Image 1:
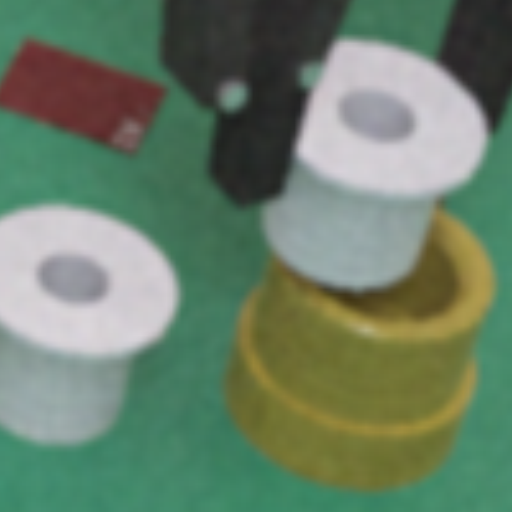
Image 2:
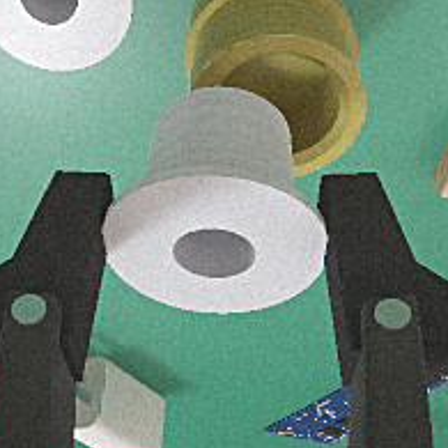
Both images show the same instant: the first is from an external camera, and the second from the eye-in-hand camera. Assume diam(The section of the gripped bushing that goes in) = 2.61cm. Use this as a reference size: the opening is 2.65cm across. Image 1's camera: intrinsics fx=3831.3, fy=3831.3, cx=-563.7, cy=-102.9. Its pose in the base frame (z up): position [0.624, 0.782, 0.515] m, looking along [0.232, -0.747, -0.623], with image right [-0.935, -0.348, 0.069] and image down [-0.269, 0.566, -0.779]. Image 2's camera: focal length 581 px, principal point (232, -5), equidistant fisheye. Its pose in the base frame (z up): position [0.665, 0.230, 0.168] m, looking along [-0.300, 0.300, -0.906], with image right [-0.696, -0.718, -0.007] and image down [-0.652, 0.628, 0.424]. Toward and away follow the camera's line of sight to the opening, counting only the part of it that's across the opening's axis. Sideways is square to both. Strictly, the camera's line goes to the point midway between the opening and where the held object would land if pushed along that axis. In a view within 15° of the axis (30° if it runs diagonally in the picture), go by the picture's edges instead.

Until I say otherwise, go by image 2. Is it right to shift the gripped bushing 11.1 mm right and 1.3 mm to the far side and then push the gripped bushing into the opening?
Yes. It's already straight, so go ahead.
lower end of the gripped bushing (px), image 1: (340, 231)
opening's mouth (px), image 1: (384, 259)
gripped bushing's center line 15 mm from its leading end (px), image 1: (360, 167)
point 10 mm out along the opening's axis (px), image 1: (397, 217)
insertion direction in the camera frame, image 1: [-0.07, 0.78, 0.62]
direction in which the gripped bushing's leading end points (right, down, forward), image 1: [-0.06, 0.76, 0.65]
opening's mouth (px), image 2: (277, 114)
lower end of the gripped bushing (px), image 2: (221, 142)
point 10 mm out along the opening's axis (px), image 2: (280, 145)
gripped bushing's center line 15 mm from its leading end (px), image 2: (217, 199)
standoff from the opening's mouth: 9.9 mm
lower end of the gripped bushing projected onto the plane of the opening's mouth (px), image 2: (222, 111)
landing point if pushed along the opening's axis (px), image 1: (328, 273)
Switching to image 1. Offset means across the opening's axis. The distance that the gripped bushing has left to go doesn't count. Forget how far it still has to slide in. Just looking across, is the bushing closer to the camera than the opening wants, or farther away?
closer
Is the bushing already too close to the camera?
Yes
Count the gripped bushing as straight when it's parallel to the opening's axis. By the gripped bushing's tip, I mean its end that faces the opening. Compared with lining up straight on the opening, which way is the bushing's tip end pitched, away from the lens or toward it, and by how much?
Away from the lens, 2°
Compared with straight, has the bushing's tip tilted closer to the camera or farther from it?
Farther from the camera.
